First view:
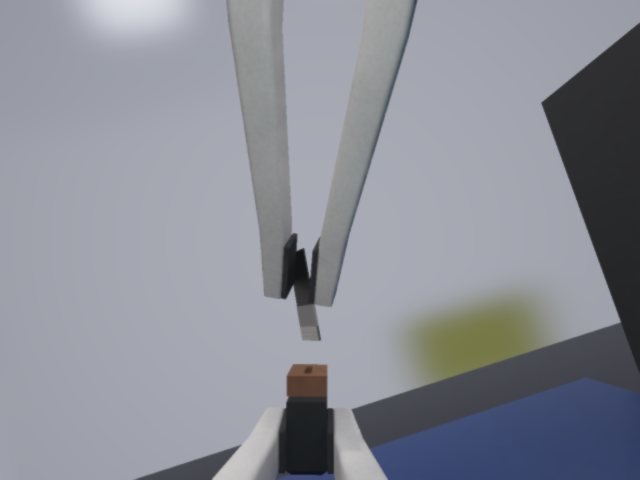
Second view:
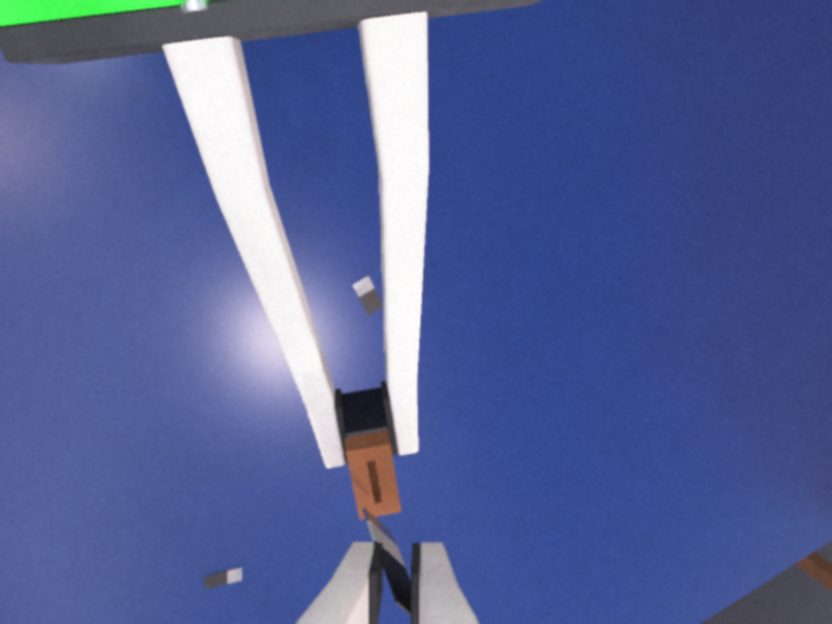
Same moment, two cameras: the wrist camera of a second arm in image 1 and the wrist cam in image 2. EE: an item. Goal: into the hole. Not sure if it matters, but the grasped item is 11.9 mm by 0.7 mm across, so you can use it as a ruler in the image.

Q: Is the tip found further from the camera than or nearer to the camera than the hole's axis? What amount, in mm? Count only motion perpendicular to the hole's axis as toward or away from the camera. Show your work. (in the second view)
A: The second view: tip at (377, 521), hole at (374, 483)
The first view: tip at (311, 340), hole at (308, 369)
Let g be the gap along the axis, d the offset away from the second view's camera, and s the offset to the right in the second view
s ≈ -0.3 mm
In the second view it looks 8.5 mm out along the axis: 0.68 g + 0.73 d = 8.5
In the first view it looks 8.0 mm out along the axis: 0.99 g + 0.14 d + 0.01 s = 8.0
Solving: g = 7.4 mm, d = 4.7 mm
Final answer: 4.7 mm further
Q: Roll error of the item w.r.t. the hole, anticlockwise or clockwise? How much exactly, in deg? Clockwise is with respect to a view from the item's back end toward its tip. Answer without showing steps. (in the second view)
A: 26 deg anticlockwise
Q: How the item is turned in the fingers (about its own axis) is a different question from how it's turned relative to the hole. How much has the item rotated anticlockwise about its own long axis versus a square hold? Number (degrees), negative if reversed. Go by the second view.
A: 32
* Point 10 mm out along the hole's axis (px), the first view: (308, 332)
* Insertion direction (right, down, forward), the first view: [0.00, 0.99, -0.12]
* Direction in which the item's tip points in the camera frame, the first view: [0.18, 0.98, -0.11]
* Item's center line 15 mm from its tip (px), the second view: (396, 572)
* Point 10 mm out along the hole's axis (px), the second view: (378, 514)
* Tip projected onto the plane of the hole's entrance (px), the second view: (374, 498)
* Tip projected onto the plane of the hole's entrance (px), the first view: (311, 367)
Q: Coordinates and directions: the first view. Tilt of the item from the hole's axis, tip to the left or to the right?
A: Right
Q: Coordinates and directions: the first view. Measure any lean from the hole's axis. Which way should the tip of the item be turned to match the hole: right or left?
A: Left
